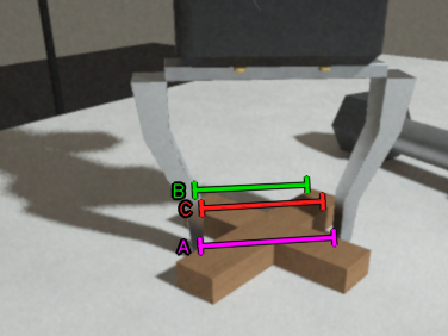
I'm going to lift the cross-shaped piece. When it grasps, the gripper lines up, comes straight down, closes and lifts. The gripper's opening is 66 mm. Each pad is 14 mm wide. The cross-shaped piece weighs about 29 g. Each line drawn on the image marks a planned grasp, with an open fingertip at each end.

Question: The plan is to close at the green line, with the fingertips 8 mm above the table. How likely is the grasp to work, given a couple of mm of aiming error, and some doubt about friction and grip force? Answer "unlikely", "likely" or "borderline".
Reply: unlikely
